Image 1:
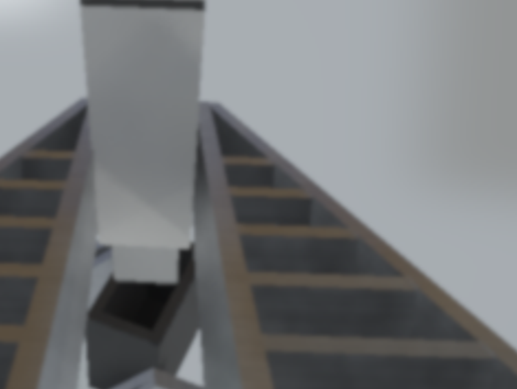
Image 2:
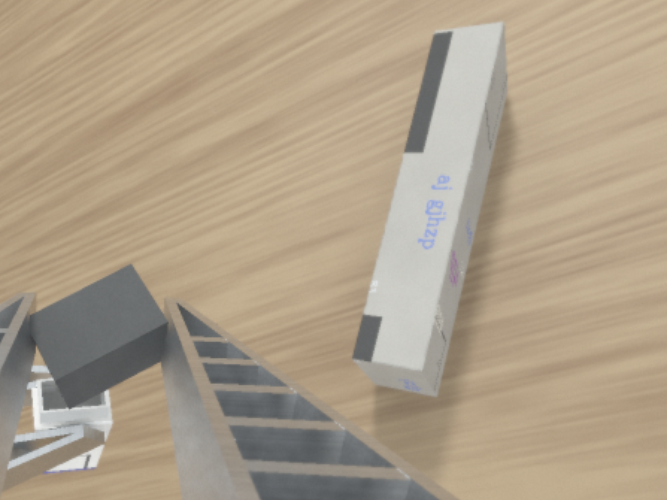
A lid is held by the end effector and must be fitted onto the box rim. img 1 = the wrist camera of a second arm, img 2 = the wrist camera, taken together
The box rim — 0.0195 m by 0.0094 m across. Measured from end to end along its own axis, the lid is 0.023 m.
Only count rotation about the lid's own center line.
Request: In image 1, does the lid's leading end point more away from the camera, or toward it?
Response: toward
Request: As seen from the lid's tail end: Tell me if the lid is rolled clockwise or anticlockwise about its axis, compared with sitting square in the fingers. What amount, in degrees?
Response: anticlockwise, 30°
